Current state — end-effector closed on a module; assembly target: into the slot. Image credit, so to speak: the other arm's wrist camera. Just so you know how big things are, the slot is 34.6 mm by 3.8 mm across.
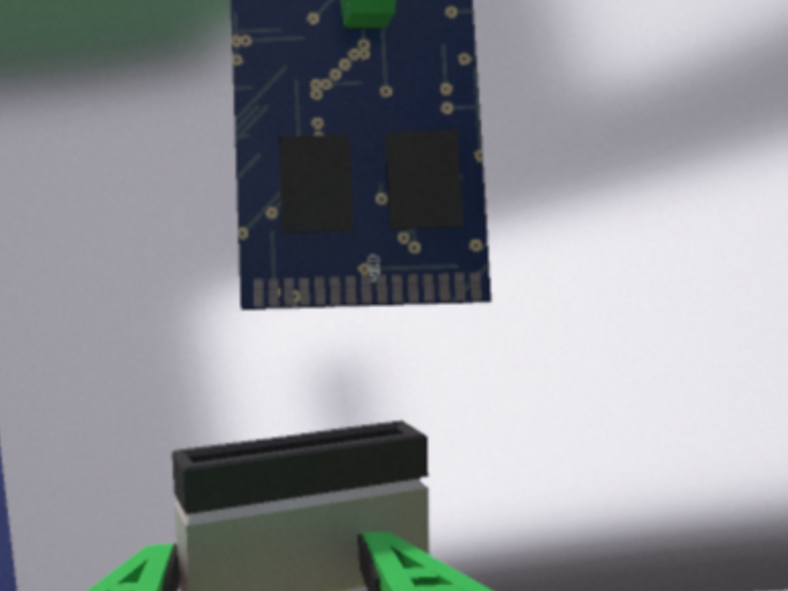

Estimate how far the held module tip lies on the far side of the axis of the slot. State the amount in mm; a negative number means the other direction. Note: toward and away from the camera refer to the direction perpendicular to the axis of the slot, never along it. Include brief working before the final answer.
Tip at (364, 307), slot at (300, 441)
Gap along the axis ≈ 23.4 mm
Pushed straight in, it lands at (368, 479)
Its miss has a component of 36.6 px to the near side
Scale that way ≈ 2.6 px/mm
Offset = 36.6 / 2.6 = 14.1 mm
So: -14.1
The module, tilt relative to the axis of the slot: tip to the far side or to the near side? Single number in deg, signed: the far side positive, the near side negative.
-13
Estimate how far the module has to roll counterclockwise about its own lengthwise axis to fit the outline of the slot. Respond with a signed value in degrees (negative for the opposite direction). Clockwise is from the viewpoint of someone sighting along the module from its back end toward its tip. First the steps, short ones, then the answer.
Across its tip, its midline runs from (240, 310) to (490, 303)
Matched to the slot, that would run from (245, 309) to (474, 305)
So it's rolled about 17° clockwise
So: 17
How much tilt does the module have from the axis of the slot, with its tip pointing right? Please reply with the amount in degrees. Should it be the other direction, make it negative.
1
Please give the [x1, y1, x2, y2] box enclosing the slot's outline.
[188, 424, 409, 461]
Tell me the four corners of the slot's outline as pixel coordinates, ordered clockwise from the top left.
(188, 452), (397, 424), (409, 431), (194, 461)
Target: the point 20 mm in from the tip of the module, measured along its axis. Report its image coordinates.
(357, 156)
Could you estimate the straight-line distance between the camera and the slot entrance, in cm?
12.5 cm
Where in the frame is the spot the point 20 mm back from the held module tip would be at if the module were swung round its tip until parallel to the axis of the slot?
(361, 152)
